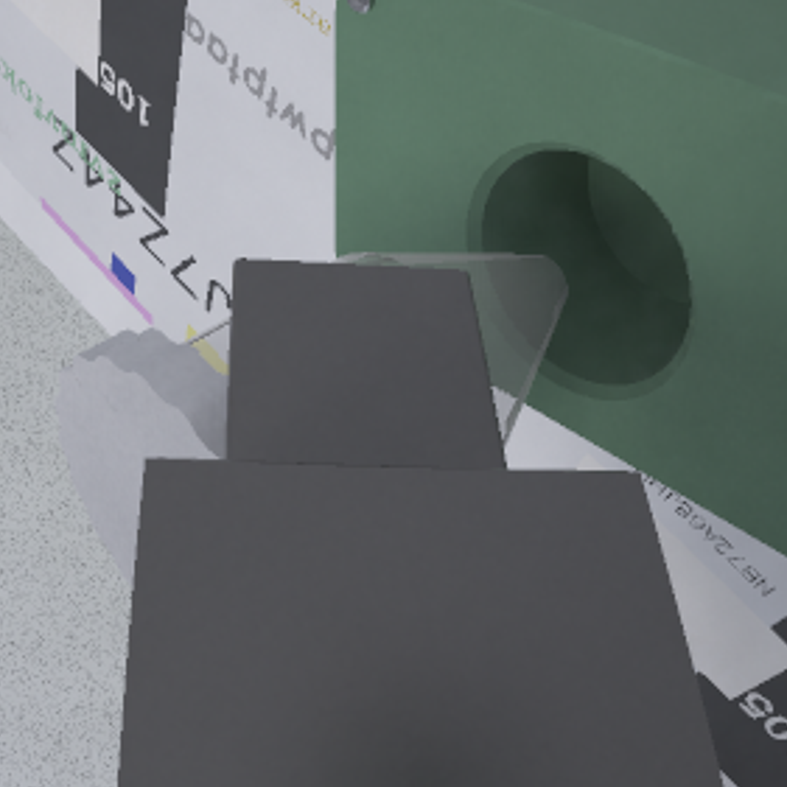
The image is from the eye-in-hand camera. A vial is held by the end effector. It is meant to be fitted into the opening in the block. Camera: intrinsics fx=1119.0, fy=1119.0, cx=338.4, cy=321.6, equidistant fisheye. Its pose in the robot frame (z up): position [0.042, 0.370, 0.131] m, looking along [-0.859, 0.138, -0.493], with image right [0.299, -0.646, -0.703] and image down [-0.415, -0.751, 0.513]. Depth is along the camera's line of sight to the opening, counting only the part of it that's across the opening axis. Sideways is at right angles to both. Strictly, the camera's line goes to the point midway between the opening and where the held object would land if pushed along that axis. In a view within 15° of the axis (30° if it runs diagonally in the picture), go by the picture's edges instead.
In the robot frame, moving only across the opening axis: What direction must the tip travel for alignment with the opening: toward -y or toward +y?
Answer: -y

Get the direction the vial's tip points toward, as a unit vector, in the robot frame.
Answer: [-0.11, -0.07, -0.99]

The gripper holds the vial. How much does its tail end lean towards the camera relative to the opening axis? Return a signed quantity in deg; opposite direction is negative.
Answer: 0

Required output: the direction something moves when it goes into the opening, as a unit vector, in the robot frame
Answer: [-0.11, -0.07, -0.99]

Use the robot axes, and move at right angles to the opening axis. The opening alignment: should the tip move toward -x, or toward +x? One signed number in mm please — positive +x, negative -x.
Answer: 4

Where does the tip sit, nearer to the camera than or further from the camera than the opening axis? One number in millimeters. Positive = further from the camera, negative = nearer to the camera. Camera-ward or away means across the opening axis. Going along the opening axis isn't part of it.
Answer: 5

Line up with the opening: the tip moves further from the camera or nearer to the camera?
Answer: nearer

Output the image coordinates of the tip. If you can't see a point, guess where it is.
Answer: (543, 281)

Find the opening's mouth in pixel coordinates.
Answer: (574, 275)

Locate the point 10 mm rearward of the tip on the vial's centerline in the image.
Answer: (492, 315)

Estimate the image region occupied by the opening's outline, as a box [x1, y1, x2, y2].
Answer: [474, 153, 684, 389]

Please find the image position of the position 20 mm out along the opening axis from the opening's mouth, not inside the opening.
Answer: (466, 348)

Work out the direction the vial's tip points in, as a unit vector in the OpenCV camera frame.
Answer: [0.71, -0.42, 0.57]

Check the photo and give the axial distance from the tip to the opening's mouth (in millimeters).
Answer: 0 mm

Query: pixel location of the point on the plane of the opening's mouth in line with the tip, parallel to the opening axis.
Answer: (544, 281)

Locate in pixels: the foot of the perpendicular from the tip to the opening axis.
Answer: (573, 276)
